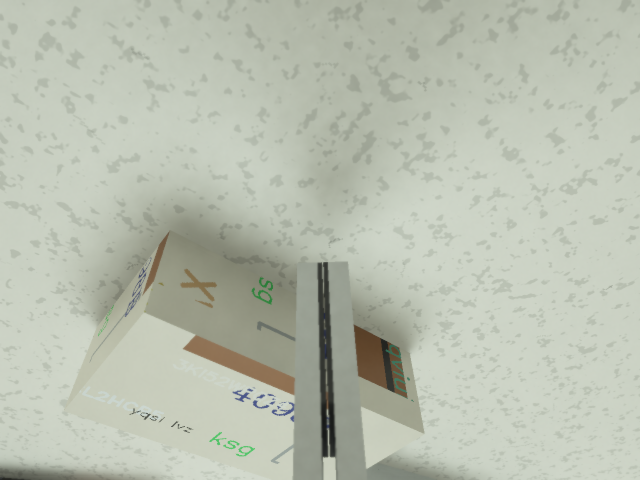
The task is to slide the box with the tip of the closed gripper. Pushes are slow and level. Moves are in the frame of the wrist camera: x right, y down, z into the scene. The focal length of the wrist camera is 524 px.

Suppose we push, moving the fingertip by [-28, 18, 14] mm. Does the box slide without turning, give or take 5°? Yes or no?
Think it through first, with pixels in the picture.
The push goes from [323, 291] to [214, 355].
In the picture, it goes mostly left.
The center of mass is at [254, 379]. Projected to the push's height, it's at [253, 399].
The push's line passes above the center of mass.
Pushing left, above the center of mass, turns it counterclockwise.
Answer: No
